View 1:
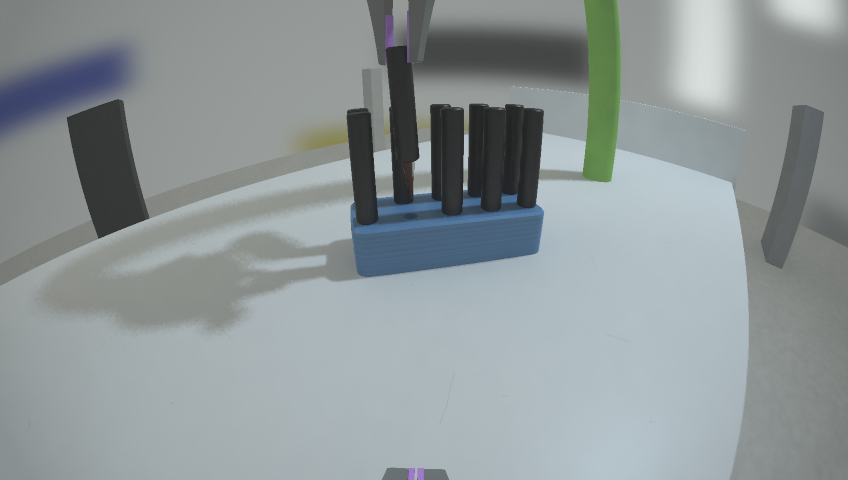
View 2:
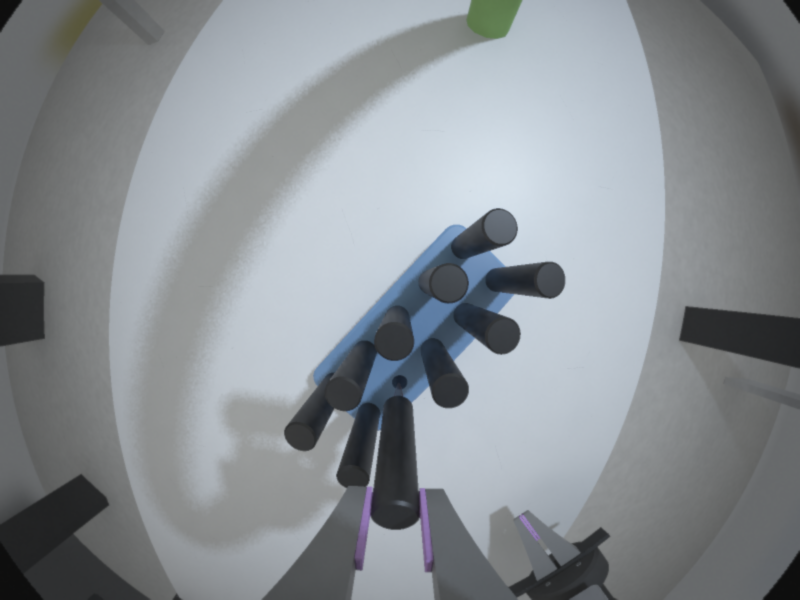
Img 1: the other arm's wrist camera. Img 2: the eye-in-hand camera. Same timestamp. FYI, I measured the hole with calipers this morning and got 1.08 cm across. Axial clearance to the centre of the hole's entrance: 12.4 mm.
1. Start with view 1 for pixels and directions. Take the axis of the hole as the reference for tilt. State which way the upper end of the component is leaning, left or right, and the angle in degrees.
Left, 3 degrees

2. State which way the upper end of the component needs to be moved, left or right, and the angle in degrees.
Right, 3 degrees

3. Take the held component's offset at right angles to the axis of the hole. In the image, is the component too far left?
No

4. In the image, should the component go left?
Yes

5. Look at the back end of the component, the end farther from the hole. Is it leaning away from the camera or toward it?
Toward it

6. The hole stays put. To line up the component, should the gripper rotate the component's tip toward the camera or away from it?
Rotate the tip 4° toward the camera.

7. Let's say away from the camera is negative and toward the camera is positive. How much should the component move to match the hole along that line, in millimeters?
+3 mm

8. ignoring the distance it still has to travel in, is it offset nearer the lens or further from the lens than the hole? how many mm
further from the lens, 3 mm

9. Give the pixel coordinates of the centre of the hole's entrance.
(410, 216)

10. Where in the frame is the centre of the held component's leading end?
(411, 199)

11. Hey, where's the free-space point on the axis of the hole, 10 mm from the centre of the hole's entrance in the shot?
(409, 203)

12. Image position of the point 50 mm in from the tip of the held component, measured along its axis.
(405, 132)

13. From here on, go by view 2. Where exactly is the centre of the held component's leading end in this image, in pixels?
(398, 384)

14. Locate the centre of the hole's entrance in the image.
(399, 382)

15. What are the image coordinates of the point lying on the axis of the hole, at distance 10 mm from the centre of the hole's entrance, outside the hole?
(399, 387)

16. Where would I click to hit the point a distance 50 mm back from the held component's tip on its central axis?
(397, 426)

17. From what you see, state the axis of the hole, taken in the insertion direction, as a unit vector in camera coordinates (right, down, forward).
[0.00, -0.02, 1.00]

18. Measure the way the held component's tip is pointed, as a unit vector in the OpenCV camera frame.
[0.00, -0.10, 0.99]

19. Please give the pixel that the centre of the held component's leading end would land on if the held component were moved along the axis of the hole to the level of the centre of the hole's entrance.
(399, 378)

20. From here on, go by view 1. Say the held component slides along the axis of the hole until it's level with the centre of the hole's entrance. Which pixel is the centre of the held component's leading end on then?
(412, 214)
